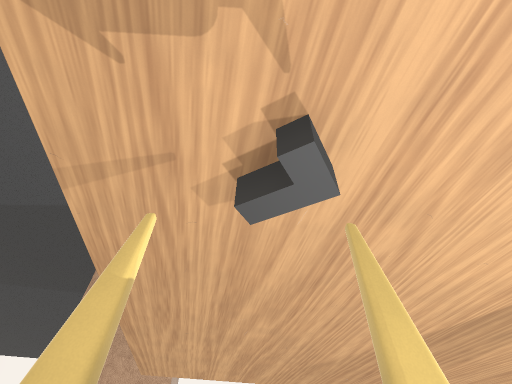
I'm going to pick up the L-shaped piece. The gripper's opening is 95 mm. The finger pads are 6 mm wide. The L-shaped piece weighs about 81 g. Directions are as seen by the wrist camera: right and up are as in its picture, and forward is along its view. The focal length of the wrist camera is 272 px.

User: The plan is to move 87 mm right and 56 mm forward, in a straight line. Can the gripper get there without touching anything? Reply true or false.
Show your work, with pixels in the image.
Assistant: Path of the gripper's tip: (251, 221) to (376, 212)
Height above the table: 89 mm to 47 mm
Nothing is in the way.
Answer: true

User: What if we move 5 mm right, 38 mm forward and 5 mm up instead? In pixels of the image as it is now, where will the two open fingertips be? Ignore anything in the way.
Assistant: (185, 203) and (333, 210)

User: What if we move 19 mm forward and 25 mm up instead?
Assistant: (168, 168) and (334, 177)

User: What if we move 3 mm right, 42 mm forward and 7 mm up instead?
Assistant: (183, 199) and (328, 207)

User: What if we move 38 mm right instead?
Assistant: (232, 216) and (421, 225)
